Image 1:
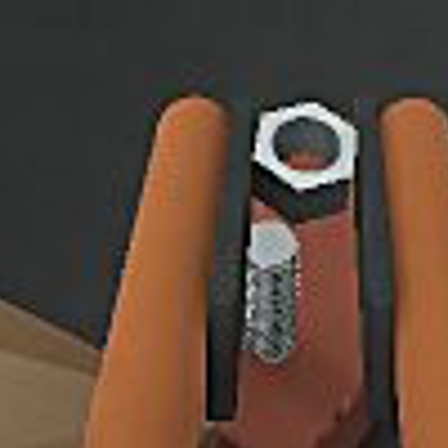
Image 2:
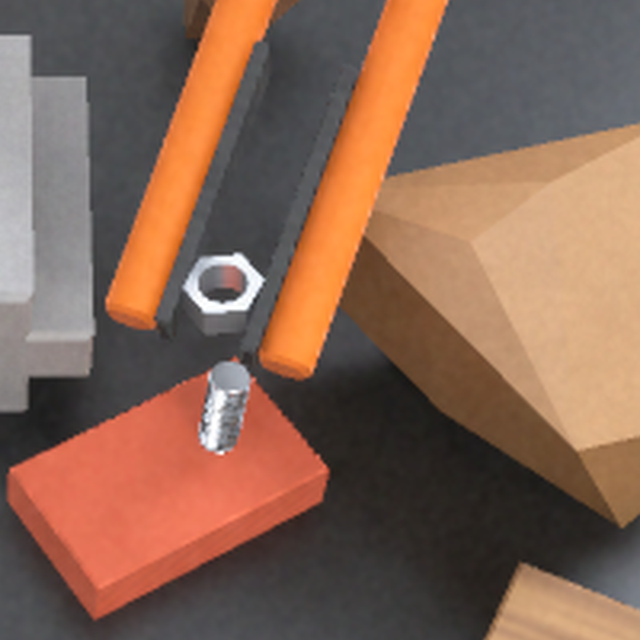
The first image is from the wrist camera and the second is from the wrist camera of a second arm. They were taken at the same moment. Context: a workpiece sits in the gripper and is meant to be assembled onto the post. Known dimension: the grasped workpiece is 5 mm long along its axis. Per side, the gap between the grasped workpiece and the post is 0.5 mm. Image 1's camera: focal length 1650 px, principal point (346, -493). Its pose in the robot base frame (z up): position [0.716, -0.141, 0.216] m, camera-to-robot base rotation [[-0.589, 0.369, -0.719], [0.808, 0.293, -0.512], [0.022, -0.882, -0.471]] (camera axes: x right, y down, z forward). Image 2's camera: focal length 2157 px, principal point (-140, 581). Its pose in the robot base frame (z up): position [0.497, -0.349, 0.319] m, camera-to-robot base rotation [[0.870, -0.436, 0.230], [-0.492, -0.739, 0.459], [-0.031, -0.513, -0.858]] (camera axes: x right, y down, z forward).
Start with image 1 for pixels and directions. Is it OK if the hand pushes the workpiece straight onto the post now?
Not yet. Swing the workpiece's back end 6° to the left, pivoting on its leading end. Move the workpiece 3.2 mm to the left and 2.2 mm away from the viewer. Then guide it straight on.
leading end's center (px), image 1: (300, 181)
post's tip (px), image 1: (268, 243)
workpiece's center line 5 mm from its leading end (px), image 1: (306, 145)
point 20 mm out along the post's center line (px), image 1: (268, 105)
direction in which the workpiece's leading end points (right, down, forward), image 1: [-0.12, 0.89, 0.44]
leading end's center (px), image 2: (223, 306)
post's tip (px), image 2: (230, 376)
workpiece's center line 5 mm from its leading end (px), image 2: (223, 283)
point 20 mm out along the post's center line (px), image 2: (247, 288)
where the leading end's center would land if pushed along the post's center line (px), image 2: (213, 358)
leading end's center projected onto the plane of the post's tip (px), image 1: (299, 262)
